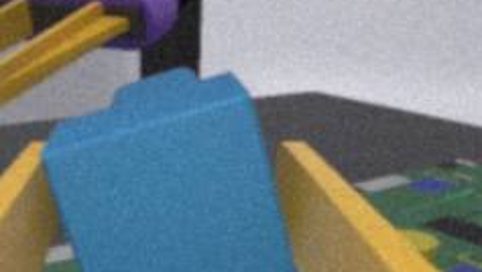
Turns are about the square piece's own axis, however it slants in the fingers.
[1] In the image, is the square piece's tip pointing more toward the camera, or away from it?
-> away
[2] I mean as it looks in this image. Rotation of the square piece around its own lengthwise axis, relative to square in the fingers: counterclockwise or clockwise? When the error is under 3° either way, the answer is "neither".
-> counterclockwise
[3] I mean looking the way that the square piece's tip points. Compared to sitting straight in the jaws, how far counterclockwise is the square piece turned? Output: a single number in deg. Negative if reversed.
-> 17
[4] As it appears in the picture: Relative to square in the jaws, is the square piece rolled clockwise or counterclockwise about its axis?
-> counterclockwise
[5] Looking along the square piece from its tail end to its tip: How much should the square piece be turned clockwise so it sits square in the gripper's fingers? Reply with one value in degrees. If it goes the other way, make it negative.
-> 17
